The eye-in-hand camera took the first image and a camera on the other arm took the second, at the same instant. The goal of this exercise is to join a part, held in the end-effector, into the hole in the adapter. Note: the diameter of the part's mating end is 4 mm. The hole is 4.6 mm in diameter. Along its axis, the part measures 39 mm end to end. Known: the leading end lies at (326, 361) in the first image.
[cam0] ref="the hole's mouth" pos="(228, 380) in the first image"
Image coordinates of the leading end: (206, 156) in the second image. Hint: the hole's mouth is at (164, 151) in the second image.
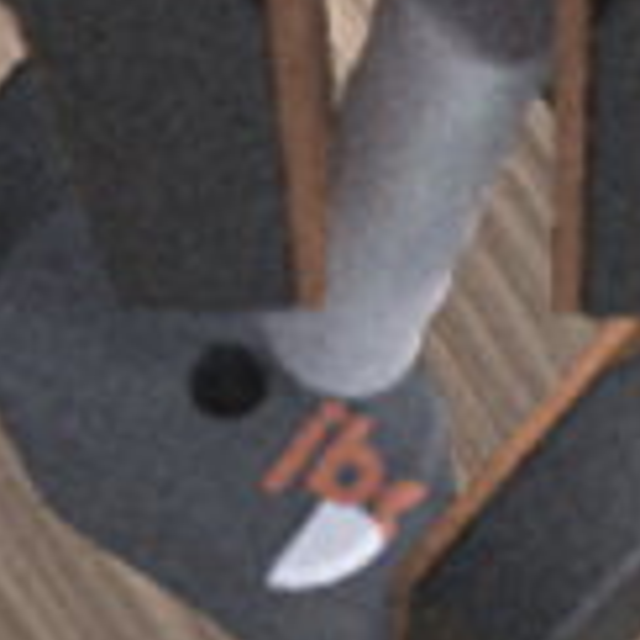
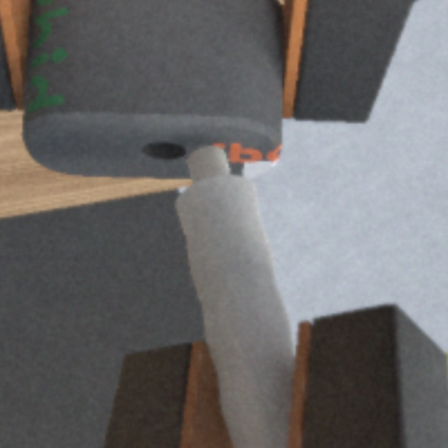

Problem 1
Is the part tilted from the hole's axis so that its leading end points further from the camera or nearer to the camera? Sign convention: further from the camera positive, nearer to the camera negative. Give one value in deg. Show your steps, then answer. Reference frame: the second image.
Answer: If it were straight, the part would be seen about 67° from end-on
It's seen about 58° from end-on
Its rear end leans 67 - 58 = 9° nearer to the camera, so its leading end points further from the camera
Final answer: 9
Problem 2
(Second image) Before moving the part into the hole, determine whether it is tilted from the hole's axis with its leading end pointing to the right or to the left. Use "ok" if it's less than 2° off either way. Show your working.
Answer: Leading end at (206, 156)
30 mm back along its center line: (270, 425)
If it were straight, that would be at (198, 444)
The difference has a component of 69.5 px to the right
At about 10.52 px/mm, that's 69.5 / 10.52 = 6.6 mm
Its rear end leans asin(6.6 / 30) = 13° that way, so its leading end points to the left
Final answer: Left
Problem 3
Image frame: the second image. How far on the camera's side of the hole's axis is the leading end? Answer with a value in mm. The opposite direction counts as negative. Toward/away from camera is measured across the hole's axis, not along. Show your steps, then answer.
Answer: The second image: leading end at (206, 156), hole at (164, 151)
The first image: leading end at (326, 361), hole at (228, 380)
Let g be the gap along the axis, d the offset away from the second image's camera, and s the offset to the right in the second image
s ≈ 4.4 mm
In the second image it looks 0.4 mm out along the axis: 0.92 g + 0.4 d - 0.01 s = 0.4
In the first image it looks 5.4 mm across the axis (right is positive): -0.82 d + 0.58 s = 5.4
Solving: g = 2.0 mm, d = -3.5 mm
Final answer: 3.5
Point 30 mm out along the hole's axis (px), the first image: (137, 104)
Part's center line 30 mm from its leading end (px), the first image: (441, 87)
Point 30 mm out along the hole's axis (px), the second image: (154, 430)
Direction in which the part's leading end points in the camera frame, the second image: [-0.21, -0.89, 0.40]
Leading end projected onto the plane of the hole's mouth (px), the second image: (206, 138)
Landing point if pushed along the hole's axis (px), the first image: (330, 376)
